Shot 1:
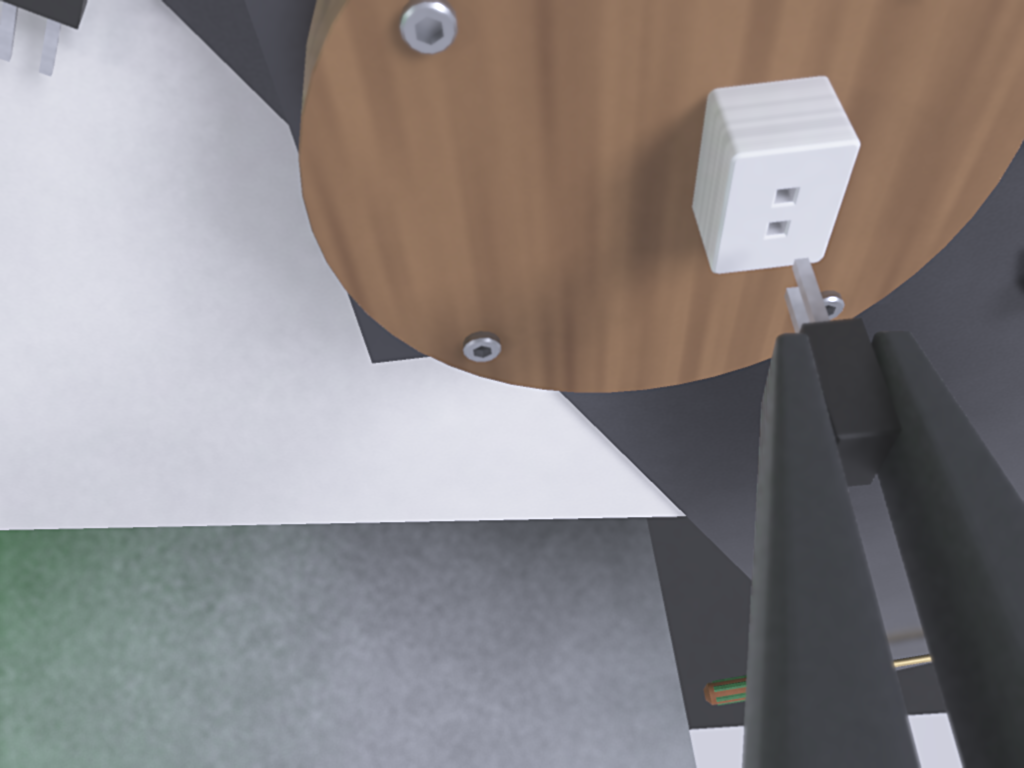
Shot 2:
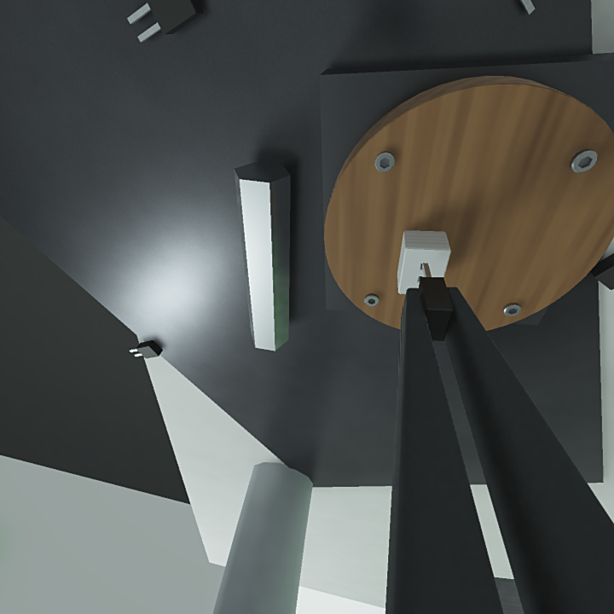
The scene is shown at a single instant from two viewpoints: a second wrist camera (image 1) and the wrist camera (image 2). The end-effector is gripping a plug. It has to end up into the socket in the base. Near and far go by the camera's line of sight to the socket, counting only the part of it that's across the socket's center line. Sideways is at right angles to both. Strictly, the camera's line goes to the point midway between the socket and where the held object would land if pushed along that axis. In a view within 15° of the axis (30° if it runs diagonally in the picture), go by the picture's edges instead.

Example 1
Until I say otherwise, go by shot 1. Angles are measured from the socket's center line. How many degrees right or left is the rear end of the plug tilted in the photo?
2° left.
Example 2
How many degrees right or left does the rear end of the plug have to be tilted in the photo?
2° right.
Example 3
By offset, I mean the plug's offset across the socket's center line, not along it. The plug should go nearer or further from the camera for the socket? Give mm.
Nearer, 4.6 mm.
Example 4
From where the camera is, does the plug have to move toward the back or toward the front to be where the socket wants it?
front
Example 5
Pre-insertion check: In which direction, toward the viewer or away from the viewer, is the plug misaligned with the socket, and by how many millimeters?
Away from the viewer, 4.6 mm
